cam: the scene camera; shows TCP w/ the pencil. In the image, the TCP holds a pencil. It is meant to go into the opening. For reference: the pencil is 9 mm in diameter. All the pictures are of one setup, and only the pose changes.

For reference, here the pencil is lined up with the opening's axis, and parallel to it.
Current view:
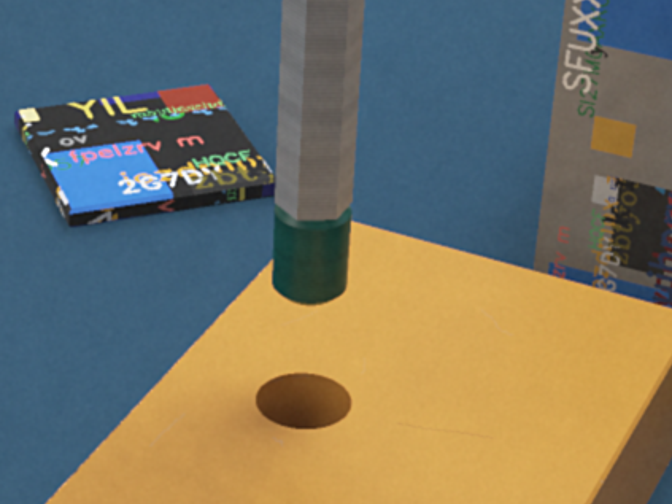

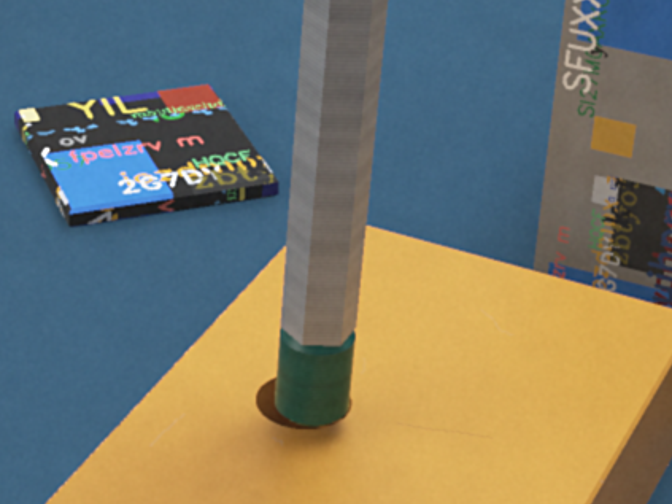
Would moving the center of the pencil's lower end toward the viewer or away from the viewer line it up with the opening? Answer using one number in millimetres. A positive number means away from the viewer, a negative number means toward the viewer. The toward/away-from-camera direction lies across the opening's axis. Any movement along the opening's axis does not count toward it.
4.7
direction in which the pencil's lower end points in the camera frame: [-0.06, 0.83, 0.55]

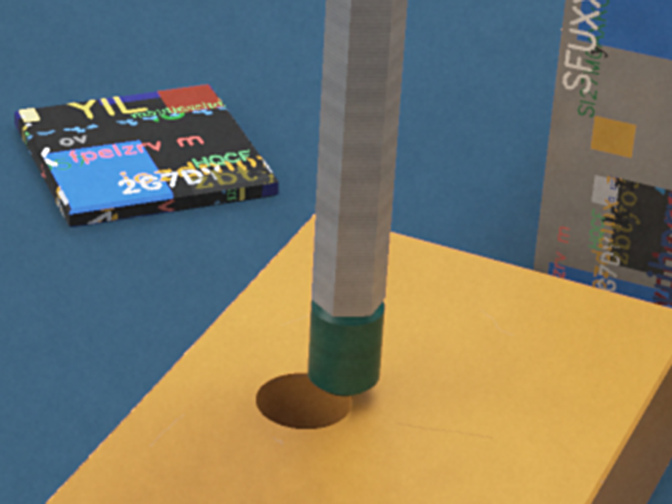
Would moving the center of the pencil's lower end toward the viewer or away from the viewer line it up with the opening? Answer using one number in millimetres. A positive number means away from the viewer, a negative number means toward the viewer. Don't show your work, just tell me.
-1.9
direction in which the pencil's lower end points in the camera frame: [-0.03, 0.83, 0.56]

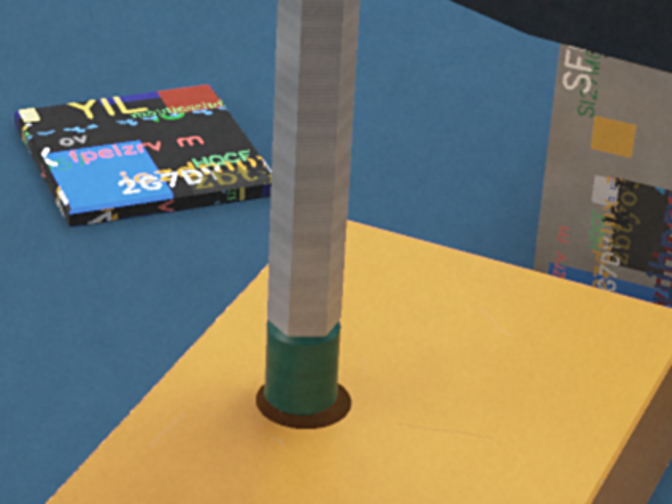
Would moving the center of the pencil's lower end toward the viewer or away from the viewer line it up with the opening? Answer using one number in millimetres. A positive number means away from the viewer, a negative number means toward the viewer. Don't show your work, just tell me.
0.0
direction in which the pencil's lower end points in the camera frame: [-0.03, 0.83, 0.55]

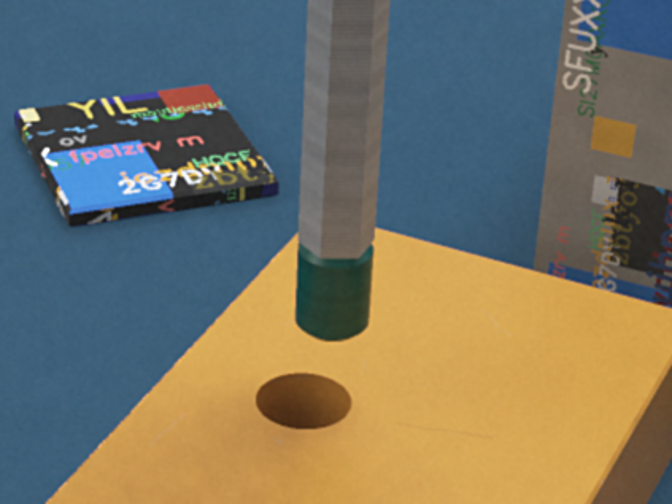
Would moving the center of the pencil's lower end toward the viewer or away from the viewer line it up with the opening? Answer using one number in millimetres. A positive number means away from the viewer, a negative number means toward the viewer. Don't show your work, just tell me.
-0.5
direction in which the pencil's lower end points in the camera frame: [-0.03, 0.83, 0.56]

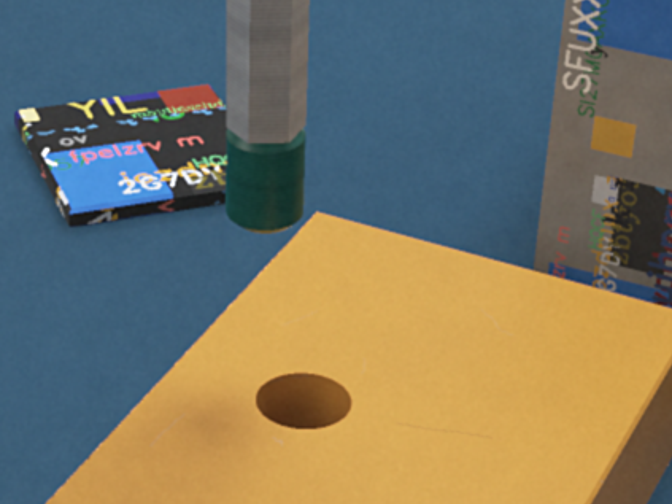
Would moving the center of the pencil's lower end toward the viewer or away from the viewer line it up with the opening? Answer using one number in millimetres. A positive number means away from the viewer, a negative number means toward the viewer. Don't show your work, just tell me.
0.9
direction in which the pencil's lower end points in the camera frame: [-0.01, 0.83, 0.56]

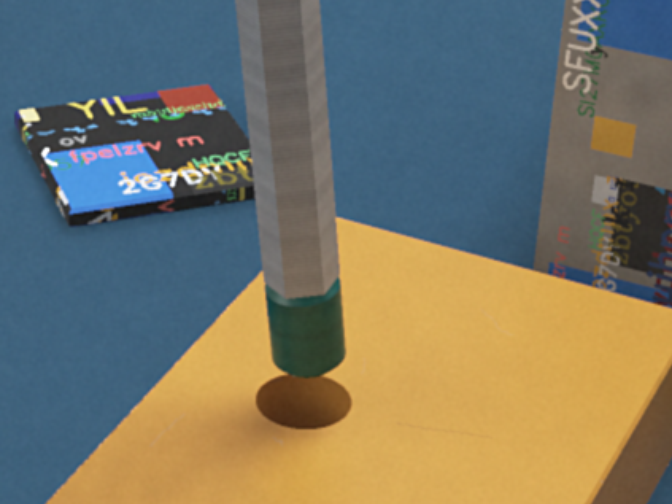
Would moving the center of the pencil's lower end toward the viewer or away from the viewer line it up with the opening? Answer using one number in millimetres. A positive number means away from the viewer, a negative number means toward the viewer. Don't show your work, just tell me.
1.9
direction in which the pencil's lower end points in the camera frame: [0.08, 0.81, 0.57]

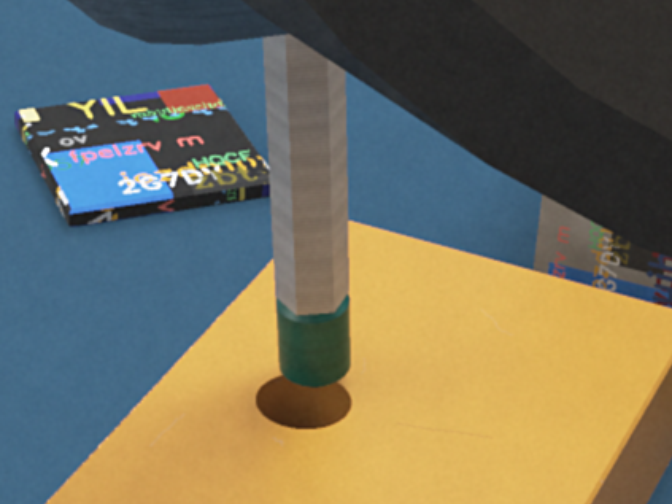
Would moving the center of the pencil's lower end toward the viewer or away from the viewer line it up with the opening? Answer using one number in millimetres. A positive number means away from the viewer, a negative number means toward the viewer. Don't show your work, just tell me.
-3.9
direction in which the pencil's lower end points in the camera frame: [0.04, 0.77, 0.64]
